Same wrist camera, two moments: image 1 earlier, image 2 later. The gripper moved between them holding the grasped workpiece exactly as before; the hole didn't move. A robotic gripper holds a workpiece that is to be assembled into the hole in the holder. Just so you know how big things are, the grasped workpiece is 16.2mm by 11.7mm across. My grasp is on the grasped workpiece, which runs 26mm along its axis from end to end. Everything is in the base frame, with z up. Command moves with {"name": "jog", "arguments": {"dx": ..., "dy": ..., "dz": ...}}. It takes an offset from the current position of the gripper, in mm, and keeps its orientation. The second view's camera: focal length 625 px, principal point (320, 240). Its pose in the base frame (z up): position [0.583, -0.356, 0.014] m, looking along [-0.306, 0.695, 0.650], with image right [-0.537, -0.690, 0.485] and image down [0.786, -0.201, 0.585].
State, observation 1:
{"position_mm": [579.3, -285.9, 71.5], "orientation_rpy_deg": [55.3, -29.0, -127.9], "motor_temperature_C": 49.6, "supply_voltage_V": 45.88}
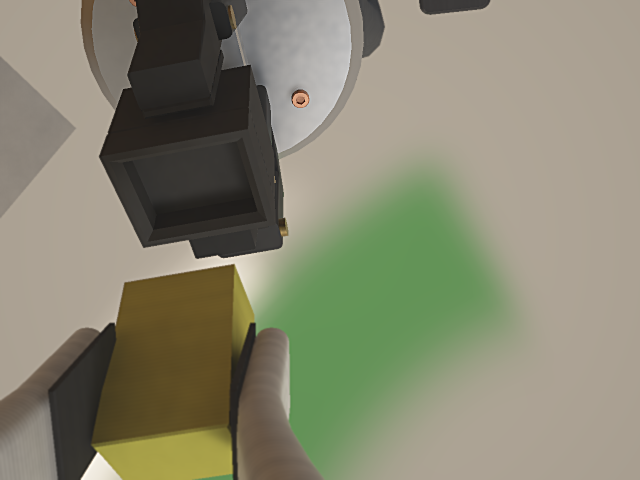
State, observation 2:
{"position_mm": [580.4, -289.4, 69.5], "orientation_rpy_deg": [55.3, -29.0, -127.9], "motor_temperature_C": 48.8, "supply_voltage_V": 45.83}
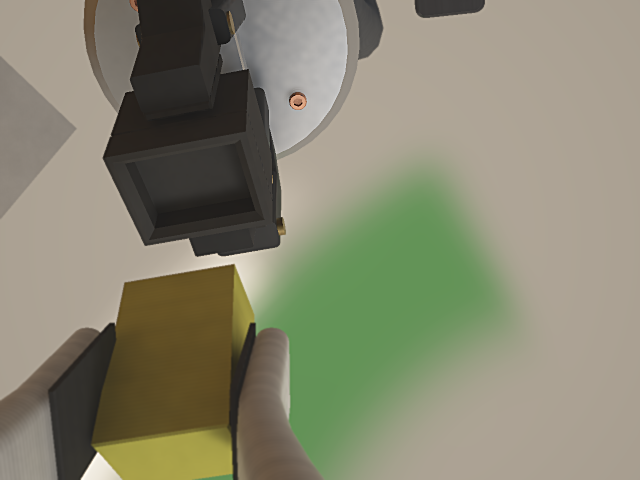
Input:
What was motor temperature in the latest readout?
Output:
48.8 C
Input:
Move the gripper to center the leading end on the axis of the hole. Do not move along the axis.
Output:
{"name": "jog", "arguments": {"dx": 1.1, "dy": 1.2, "dz": -1.5}}
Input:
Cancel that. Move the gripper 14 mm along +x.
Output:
{"name": "jog", "arguments": {"dx": 14.0, "dy": 0.0, "dz": 0.0}}
